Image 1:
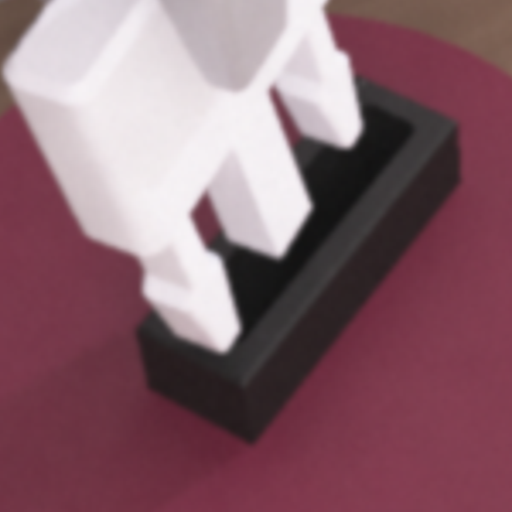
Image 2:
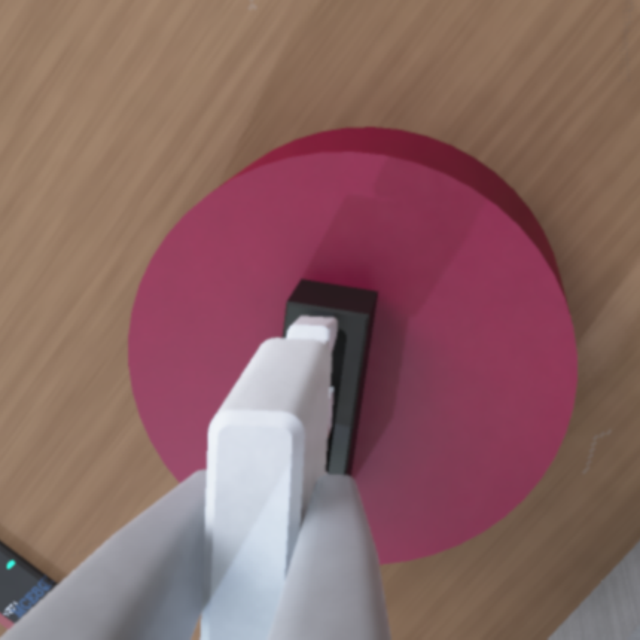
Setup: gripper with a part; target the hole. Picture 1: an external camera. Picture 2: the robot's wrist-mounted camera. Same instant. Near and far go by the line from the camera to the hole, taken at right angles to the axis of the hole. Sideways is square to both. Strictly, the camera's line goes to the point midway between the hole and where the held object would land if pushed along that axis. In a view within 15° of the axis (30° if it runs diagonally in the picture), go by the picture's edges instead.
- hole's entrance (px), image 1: (303, 218)
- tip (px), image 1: (270, 226)
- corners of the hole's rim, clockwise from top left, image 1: (363, 99), (420, 126), (236, 349), (176, 317)
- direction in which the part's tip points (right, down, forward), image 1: [0.12, 0.67, 0.73]
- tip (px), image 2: (313, 404)
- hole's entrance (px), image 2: (313, 418)
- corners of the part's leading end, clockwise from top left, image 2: (298, 316), (337, 318), (327, 490), (289, 488)
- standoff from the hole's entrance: 3.5 mm
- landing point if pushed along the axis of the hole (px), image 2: (318, 392)
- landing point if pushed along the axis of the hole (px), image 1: (274, 249)

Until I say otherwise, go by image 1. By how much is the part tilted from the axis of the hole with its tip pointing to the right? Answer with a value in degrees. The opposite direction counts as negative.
8

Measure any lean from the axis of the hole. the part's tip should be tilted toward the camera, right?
yes

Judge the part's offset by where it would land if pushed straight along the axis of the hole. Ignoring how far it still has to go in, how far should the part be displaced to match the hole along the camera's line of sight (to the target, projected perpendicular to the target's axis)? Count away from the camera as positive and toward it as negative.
+3.1 mm

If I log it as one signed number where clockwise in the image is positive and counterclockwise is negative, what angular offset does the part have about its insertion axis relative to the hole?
-5°

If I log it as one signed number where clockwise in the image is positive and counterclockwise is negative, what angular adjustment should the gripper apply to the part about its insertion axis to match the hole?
5°

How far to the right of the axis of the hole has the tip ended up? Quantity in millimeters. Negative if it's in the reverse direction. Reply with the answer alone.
-3.1

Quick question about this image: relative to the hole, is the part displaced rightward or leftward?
It's displaced leftward.

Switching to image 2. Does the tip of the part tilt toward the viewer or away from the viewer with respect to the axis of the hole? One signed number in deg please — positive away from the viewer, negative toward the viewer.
9

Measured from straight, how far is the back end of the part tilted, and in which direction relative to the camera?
9°, toward the camera
